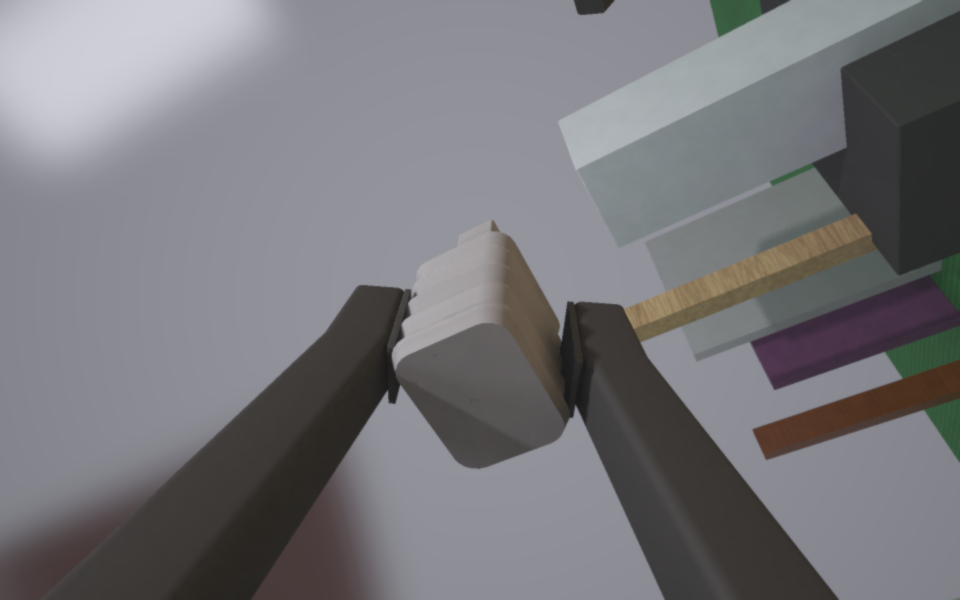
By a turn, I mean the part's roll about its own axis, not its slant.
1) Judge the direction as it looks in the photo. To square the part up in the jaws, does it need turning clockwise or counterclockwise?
Clockwise
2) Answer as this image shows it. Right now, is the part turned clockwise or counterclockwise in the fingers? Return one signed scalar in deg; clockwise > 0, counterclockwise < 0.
-32.0
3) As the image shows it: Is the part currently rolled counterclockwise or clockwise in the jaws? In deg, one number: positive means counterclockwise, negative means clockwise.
32.0
